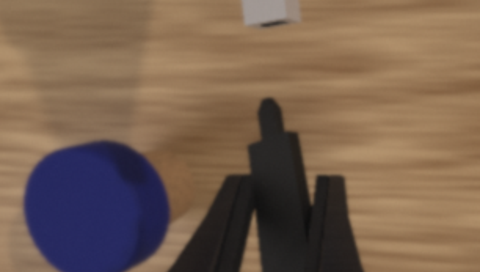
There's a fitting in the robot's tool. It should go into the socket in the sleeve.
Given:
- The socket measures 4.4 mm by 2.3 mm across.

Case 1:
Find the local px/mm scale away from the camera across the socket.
1.3
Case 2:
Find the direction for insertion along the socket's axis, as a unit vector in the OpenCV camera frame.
[-0.10, -0.99, -0.04]
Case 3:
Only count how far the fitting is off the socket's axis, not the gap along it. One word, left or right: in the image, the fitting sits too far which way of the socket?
left
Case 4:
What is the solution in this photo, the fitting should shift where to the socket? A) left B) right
B
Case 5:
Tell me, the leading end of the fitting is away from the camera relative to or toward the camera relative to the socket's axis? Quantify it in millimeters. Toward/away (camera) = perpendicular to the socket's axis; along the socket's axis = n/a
3 mm away
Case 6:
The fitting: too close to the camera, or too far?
Too far
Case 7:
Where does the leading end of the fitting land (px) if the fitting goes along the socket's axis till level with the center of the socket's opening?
(259, 29)
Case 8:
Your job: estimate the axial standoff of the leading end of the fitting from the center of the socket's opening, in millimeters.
11
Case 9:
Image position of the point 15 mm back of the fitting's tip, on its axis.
(280, 194)
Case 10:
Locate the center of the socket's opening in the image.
(273, 23)
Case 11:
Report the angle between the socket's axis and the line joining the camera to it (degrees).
79
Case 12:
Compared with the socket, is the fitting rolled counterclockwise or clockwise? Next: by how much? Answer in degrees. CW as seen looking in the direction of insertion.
Unclear from this view: somewhere between 0° and 29° counterclockwise. I'd look again from closer, or from another side.
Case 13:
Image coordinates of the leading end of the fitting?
(266, 98)
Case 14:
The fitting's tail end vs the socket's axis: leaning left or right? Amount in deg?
2° right
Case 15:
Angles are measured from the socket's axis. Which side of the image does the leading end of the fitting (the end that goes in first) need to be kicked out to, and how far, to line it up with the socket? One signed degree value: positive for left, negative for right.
-2°
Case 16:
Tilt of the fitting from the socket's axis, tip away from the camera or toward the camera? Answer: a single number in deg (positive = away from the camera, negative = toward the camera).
14
